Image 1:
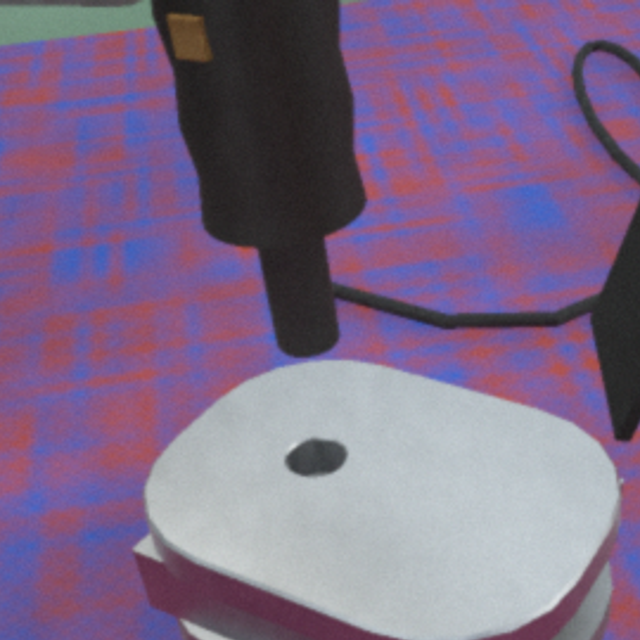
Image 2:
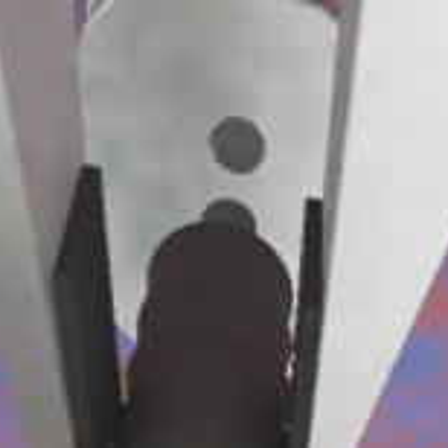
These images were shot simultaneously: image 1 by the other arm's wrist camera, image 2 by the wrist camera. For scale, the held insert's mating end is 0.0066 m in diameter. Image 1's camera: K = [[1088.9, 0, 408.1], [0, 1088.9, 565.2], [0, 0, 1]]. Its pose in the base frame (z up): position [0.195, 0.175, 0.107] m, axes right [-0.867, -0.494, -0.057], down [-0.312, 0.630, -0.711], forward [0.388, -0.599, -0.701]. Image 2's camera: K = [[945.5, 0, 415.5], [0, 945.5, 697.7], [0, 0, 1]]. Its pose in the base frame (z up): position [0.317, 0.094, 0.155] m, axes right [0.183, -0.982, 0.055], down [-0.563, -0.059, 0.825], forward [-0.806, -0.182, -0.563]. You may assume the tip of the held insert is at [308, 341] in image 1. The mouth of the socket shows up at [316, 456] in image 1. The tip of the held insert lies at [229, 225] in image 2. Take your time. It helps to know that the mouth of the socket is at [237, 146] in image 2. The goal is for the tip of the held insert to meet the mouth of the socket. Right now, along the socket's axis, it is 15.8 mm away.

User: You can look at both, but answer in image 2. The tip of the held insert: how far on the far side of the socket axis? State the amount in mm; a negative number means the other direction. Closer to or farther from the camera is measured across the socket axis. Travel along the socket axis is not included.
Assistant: +1
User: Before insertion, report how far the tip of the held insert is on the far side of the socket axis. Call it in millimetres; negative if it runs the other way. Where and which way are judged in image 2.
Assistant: +1
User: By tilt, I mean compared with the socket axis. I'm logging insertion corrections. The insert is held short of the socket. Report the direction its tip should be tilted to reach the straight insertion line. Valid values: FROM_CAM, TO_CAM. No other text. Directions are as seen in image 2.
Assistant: TO_CAM
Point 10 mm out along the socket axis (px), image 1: [305, 384]
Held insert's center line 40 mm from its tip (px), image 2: [203, 442]
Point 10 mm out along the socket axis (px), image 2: [233, 188]
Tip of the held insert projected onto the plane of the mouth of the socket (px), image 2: [236, 157]
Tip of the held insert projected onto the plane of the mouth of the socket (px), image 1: [325, 460]
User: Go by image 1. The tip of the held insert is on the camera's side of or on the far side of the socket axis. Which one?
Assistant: Camera's side
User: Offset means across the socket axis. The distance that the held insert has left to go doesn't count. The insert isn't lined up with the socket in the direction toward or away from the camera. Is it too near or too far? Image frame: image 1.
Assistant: Too near
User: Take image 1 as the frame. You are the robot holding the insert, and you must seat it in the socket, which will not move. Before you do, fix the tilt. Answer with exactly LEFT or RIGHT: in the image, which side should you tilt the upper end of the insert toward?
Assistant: RIGHT
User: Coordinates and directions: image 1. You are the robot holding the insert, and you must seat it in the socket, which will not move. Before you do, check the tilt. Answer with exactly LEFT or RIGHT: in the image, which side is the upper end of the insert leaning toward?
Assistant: LEFT
